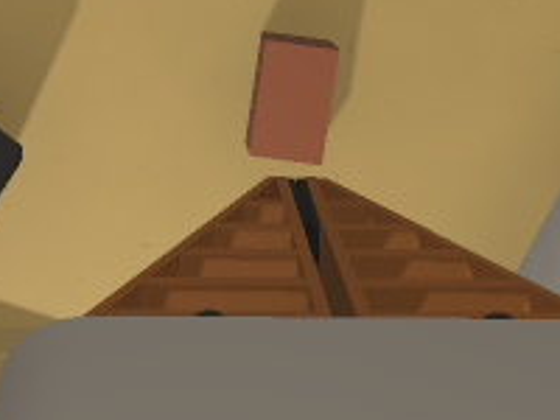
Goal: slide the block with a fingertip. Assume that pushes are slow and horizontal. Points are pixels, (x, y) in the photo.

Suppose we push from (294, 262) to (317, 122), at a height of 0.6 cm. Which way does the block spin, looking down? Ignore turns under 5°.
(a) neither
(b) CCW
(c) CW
b
